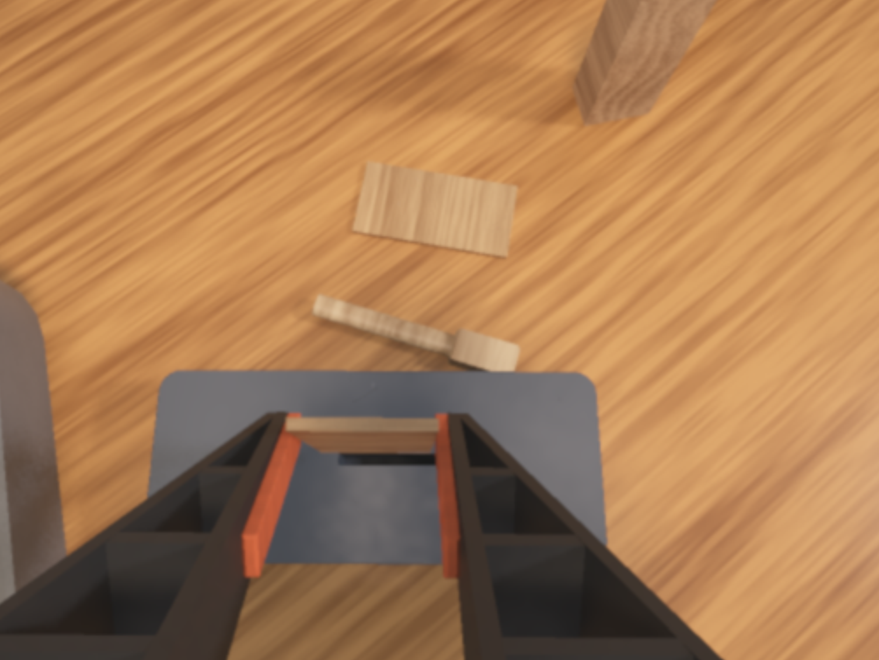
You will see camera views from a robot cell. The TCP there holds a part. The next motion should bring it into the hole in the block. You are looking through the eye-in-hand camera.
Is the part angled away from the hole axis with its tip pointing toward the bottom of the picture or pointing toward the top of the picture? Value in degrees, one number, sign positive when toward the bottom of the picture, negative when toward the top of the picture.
0

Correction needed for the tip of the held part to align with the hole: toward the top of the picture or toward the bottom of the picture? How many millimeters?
down, 0.7 mm

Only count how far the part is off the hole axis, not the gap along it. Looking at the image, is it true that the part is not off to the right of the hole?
Yes

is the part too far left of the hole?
yes
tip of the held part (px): (375, 447)
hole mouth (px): (387, 459)
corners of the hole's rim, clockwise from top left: (338, 452), (436, 453), (436, 465), (338, 465)
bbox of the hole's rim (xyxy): [338, 452, 436, 465]
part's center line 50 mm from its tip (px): (363, 426)
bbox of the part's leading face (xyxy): [320, 442, 430, 452]
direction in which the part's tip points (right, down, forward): [0.00, 0.30, 0.95]
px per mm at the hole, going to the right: 3.5
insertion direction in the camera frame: [0.00, 0.31, 0.95]
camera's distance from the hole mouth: 21.6 cm

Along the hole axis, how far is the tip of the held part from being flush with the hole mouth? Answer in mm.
Hard to tell when looking along the axis: probably 15 to 38 mm. A look from the side would settle it.
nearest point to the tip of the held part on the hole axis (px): (383, 450)
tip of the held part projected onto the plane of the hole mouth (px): (380, 456)
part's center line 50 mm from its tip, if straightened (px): (363, 424)
